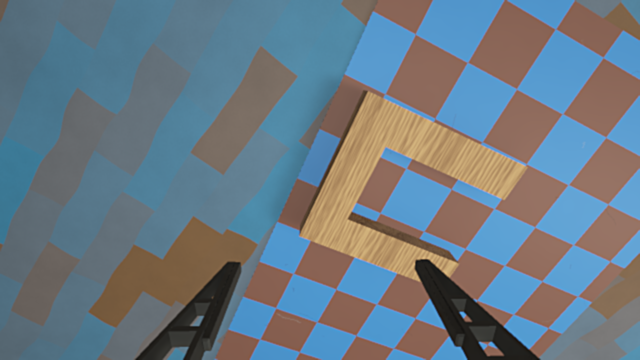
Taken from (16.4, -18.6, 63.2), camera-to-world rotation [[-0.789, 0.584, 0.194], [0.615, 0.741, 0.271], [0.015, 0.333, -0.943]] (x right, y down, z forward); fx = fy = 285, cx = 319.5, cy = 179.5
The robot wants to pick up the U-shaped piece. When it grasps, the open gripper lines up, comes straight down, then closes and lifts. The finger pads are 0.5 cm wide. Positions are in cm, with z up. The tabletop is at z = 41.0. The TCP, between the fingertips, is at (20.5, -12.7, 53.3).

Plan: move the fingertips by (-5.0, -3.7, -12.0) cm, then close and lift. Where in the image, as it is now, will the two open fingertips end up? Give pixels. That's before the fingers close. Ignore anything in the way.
(295, 96) and (392, 95)

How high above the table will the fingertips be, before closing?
0.3 cm

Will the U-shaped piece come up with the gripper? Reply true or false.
false

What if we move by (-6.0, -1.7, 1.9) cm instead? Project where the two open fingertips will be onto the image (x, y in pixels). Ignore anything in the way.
(335, 159) and (579, 157)

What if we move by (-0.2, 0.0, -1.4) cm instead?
(252, 244) and (408, 242)
